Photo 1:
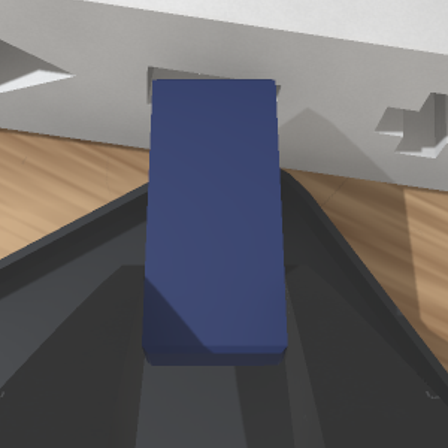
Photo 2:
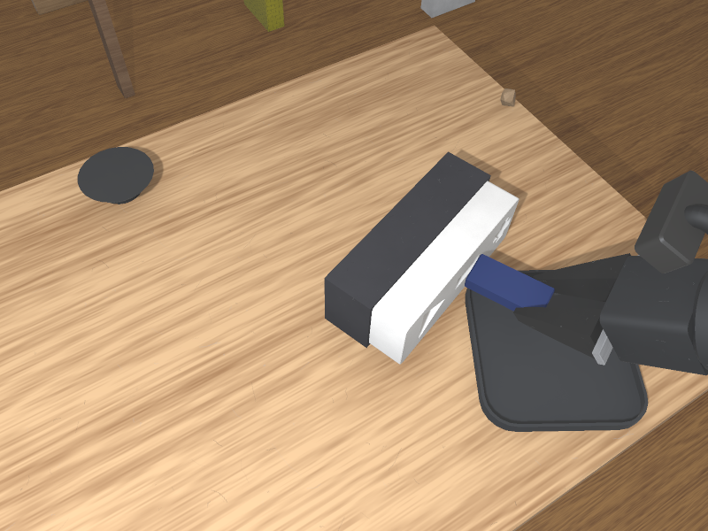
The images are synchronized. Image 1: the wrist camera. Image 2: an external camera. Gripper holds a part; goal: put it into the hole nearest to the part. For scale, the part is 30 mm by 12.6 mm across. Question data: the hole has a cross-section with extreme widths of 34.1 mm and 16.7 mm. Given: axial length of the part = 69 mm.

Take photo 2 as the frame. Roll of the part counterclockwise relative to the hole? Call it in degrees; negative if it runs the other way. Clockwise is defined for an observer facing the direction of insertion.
5
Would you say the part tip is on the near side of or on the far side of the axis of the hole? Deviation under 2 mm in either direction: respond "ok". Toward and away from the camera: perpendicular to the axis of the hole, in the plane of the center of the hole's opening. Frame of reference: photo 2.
Near side
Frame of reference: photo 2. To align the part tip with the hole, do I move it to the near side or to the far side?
Far side
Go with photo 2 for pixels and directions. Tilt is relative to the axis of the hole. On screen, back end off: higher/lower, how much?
Higher, 6°
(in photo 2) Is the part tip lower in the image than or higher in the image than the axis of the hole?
Higher
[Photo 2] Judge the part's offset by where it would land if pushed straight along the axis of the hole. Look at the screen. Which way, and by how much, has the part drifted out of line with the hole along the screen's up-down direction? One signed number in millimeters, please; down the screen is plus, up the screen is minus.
-4.1 mm
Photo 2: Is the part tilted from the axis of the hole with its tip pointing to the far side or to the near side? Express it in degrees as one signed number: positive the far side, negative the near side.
-3
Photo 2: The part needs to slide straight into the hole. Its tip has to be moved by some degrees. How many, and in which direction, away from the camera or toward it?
3 degrees, away from the camera.
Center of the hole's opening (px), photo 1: (211, 95)
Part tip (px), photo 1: (214, 91)
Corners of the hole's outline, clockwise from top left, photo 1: (147, 66), (281, 85), (270, 122), (147, 104)
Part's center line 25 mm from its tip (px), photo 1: (214, 178)
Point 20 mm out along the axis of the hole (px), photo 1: (203, 160)
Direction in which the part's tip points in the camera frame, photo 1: [0.00, -0.91, 0.40]
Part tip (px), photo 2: (472, 269)
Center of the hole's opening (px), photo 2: (467, 271)
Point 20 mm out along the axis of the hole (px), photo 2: (486, 284)
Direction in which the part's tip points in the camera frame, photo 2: [-0.85, -0.44, 0.28]
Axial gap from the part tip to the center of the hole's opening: 3.6 mm
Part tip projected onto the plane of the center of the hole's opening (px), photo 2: (468, 267)
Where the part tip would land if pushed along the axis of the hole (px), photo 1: (215, 80)
